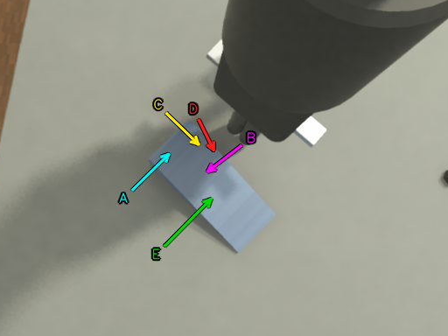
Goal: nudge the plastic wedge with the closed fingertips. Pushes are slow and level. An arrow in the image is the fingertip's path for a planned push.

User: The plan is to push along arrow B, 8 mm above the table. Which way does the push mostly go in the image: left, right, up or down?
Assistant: left

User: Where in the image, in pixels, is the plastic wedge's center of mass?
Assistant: [201, 176]

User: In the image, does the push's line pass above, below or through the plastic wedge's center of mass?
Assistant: Through it

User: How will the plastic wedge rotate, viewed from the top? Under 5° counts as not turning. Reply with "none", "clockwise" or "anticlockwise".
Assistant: none
